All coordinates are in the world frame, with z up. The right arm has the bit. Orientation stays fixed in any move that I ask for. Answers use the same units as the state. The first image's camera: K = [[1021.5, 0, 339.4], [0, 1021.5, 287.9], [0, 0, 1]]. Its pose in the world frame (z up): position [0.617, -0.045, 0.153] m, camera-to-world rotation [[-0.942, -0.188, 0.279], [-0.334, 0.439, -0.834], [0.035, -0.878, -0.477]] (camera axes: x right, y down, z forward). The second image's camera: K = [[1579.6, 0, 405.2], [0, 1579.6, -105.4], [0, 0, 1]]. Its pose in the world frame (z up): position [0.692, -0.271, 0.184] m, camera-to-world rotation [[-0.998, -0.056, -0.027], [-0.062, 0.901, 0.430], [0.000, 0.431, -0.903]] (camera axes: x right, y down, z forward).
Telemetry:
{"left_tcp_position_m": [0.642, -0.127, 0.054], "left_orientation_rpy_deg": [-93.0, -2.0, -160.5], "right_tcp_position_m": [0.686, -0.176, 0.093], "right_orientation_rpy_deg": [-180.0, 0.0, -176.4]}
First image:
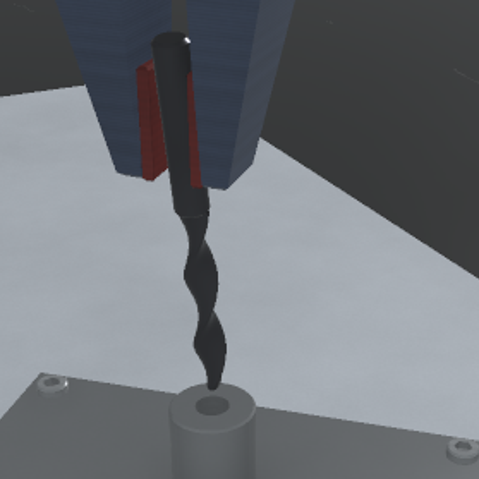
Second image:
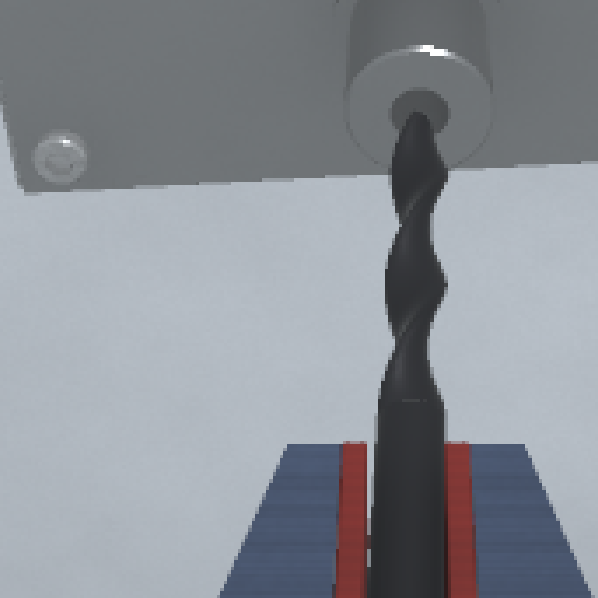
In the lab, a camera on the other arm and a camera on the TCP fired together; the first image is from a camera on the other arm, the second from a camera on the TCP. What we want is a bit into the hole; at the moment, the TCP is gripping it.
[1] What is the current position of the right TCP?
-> [0.686, -0.176, 0.093]

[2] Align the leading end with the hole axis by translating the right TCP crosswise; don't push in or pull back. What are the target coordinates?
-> [0.686, -0.175, 0.093]

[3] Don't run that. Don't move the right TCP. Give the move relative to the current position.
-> [0.000, 0.000, 0.000]
